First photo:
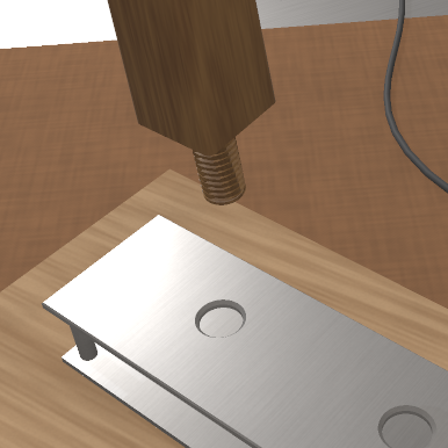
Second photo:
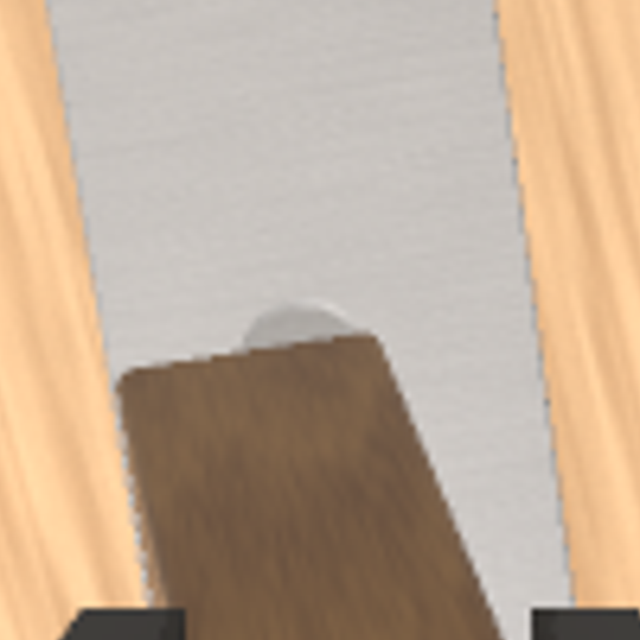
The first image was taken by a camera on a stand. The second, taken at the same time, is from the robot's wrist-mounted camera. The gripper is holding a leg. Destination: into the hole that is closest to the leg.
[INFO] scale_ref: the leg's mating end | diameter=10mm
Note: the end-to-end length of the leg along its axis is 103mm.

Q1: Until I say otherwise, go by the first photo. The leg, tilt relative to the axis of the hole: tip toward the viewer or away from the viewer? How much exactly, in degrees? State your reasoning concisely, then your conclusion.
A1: If it were straight, the leg would be seen about 51° from end-on
It's seen about 48° from end-on
Its rear end leans 51 - 48 = 3° toward the viewer, so its tip points away from the viewer
Answer: away, 3°
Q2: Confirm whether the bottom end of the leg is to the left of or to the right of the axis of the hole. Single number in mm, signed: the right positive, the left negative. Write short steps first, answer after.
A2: Tip at (224, 191), hole at (220, 318)
Gap along the axis ≈ 40.5 mm
Pushed straight in, it lands at (241, 313)
Its miss has a component of 21.3 px to the right
Scale that way ≈ 3.91 px/mm
Offset = 21.3 / 3.91 = 5.4 mm
Answer: 5.4
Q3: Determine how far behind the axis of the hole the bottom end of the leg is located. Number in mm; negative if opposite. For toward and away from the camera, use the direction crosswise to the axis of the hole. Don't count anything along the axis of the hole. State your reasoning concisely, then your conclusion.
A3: Tip at (224, 191), hole at (220, 318)
Gap along the axis ≈ 40.5 mm
Pushed straight in, it lands at (241, 313)
Its miss has a component of 2.1 px away from the viewer
Scale that way ≈ 2.85 px/mm
Offset = 2.1 / 2.85 = 0.7 mm
Answer: 0.7
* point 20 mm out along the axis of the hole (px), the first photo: (211, 262)
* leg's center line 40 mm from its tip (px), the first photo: (190, 37)
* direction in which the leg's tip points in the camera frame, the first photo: [0.10, 0.66, 0.75]
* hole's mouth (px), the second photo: (304, 362)
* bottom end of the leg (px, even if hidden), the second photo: (249, 422)
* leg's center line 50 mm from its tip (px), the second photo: (294, 567)
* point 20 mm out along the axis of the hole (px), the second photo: (305, 401)
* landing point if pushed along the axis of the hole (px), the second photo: (255, 339)
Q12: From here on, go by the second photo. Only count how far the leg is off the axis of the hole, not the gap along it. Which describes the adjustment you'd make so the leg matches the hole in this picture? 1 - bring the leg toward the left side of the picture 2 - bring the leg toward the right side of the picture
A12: 2
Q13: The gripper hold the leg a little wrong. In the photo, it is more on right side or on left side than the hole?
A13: Left side
